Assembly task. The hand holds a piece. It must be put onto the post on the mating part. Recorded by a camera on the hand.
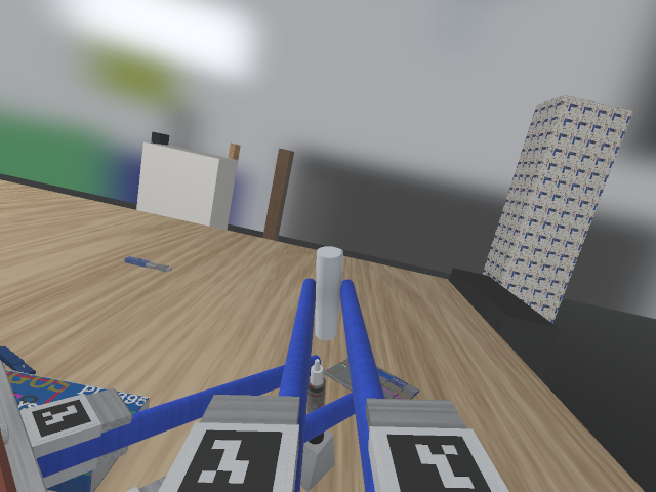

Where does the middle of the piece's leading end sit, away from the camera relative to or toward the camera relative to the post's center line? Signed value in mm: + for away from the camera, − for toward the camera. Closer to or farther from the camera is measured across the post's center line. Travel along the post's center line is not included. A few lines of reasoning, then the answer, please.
Leading end at [325, 333], post at [317, 360]
Gap along the axis ≈ 19.0 mm
Pushed straight on, it lands at [324, 364]
Its miss has a component of 4.0 px toward the camera
Scale that way ≈ 1.55 px/mm
Offset = 4.0 / 1.55 = 2.6 mm
Answer: -2.6
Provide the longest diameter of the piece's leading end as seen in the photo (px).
22 px
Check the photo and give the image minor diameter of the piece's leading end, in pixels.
15 px
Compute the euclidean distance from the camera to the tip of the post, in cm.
18.3 cm
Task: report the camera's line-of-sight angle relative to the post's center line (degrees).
45 degrees
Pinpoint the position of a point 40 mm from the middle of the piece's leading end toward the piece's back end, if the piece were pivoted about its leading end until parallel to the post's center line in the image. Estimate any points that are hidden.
[328, 255]
